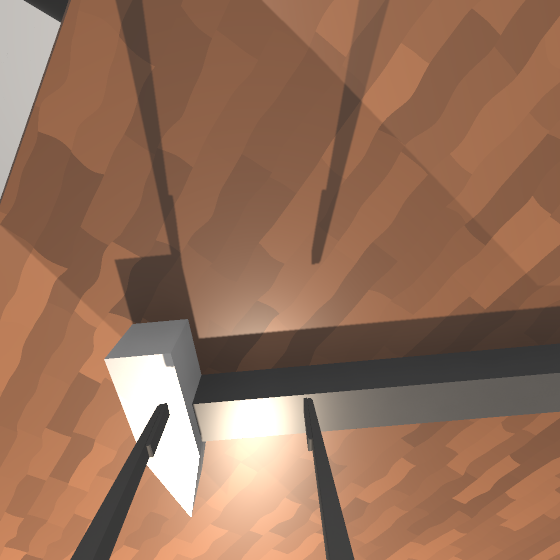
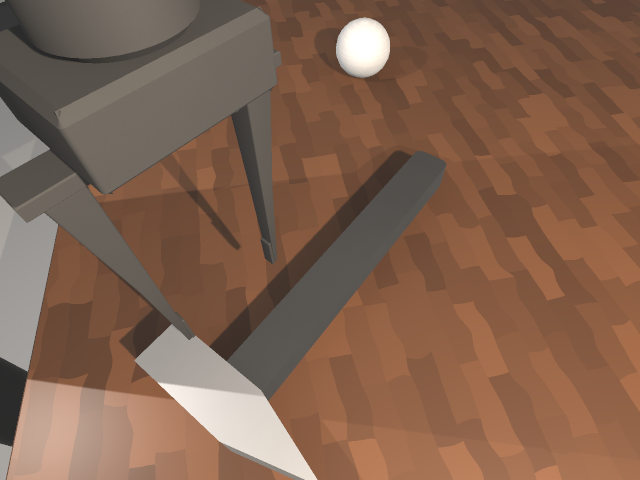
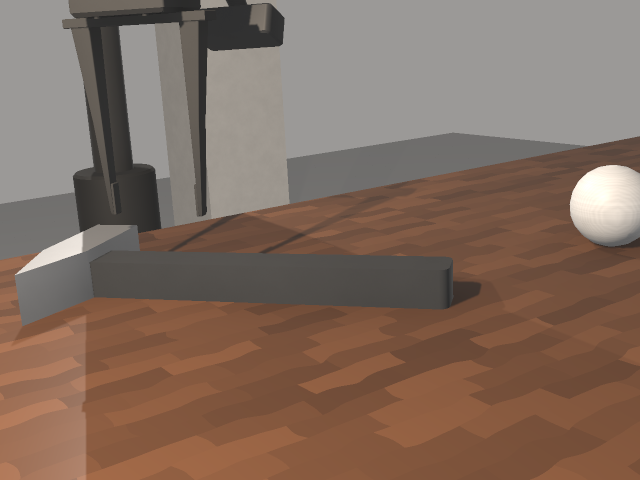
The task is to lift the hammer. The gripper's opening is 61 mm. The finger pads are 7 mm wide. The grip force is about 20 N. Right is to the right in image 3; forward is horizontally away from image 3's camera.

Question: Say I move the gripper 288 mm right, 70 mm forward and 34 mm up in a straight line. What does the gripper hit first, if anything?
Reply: Nothing
